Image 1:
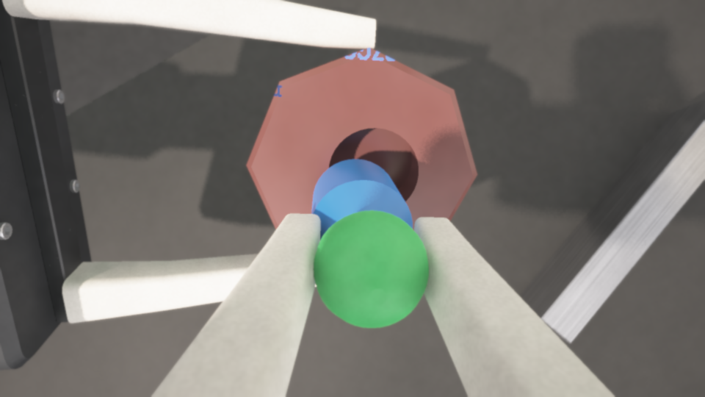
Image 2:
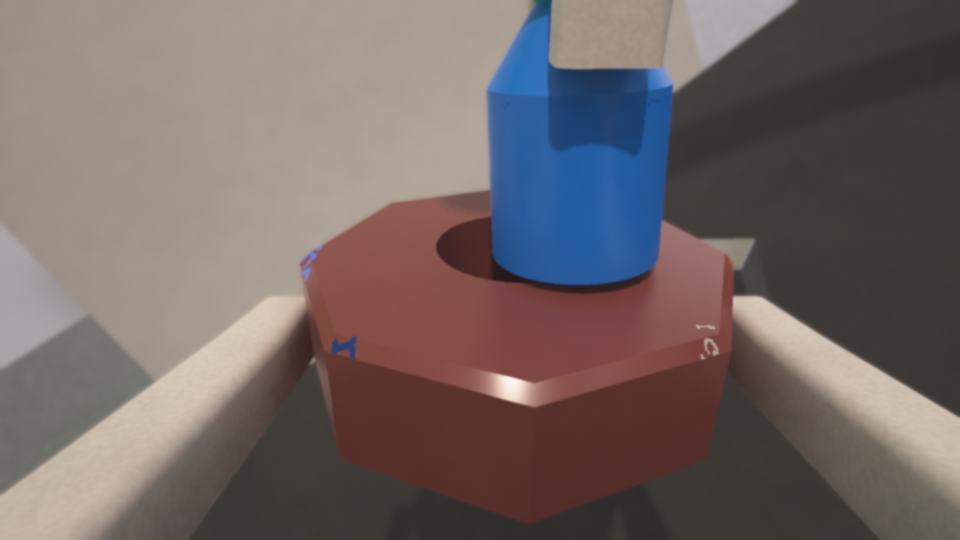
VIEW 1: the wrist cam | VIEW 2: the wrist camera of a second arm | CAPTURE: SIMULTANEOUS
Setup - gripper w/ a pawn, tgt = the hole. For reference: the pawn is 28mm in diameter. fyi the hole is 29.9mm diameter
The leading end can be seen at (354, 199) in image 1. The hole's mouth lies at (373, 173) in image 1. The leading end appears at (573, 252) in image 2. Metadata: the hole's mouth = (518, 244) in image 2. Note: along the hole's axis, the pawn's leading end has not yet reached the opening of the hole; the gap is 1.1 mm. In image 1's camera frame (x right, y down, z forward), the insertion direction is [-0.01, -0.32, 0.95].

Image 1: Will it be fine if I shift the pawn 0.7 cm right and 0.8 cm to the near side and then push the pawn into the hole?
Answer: Not yet. Tilt the pawn's tail end 3° left, pivoting on its leading end. Then make that move, and slide it straight in.

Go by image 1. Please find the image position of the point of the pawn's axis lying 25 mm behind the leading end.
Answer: (361, 226)

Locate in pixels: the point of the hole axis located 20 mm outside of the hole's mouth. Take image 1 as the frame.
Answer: (377, 192)

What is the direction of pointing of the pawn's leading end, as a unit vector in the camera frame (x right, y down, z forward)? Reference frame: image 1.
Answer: [-0.07, -0.28, 0.96]

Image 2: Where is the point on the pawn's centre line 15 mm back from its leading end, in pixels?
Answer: (575, 166)

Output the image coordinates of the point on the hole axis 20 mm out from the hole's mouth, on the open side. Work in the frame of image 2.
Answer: (521, 135)

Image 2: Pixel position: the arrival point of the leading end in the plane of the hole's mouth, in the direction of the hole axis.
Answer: (573, 258)

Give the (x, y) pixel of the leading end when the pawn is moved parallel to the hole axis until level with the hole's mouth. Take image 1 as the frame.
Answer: (354, 198)
